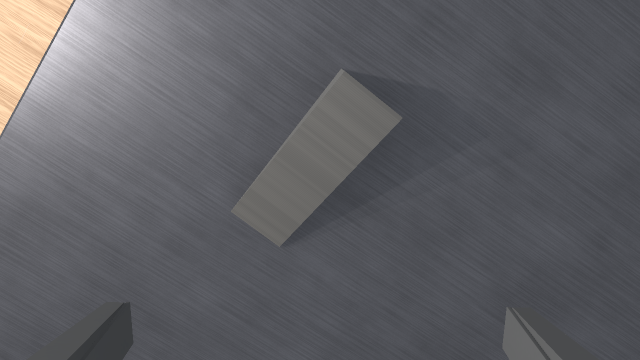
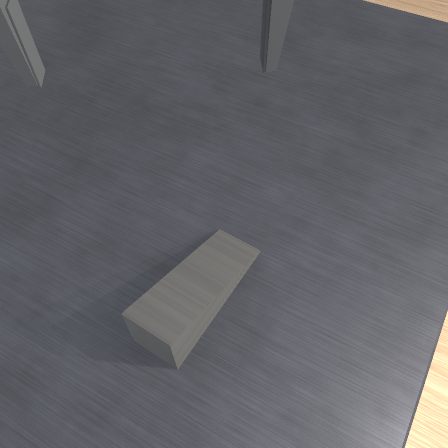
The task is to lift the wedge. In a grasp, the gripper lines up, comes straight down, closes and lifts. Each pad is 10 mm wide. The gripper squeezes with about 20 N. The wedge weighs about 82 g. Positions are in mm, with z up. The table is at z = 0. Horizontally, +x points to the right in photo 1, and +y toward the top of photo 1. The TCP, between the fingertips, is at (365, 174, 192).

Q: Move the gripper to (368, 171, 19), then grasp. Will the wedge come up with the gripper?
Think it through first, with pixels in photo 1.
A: Open fingertips: (251, 166) and (399, 168)
Their height above the table: 19 mm
Way in: clear.
The fingers overlap it by 12 mm from their tips.
They meet a corner or a slope.
That's too steep for friction to hold.
Answer: No.

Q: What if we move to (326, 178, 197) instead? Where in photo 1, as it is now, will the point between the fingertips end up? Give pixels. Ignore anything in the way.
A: (128, 320)

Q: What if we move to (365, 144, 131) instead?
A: (319, 313)

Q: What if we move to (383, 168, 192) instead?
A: (400, 347)

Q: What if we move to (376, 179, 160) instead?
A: (358, 248)

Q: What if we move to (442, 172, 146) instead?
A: (571, 254)

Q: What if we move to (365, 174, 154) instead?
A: (318, 258)
